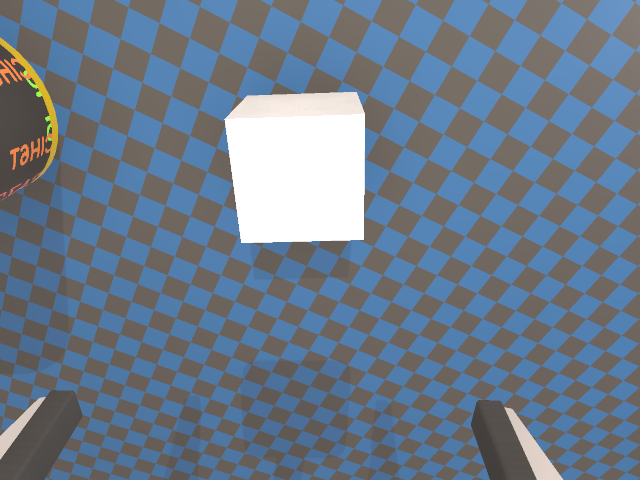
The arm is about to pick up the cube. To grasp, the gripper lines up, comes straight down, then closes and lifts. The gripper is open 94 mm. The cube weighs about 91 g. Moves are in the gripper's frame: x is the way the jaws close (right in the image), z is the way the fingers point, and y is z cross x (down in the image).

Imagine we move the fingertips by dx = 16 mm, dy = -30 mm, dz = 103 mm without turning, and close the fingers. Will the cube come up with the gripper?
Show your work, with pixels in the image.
Open fingertips: [226, 156] and [452, 160]
Their height above the table: 17 mm
Way in: clear.
The fingers overlap it by 30 mm from their tips.
Width at the pads: 46 mm
Once gripped, the pads press on it head-on.
Weight: about 91 g
Center of mass: [301, 163], 0 mm horizontally from the middle of where it's gripped
The pads can hold that.
Answer: Yes.
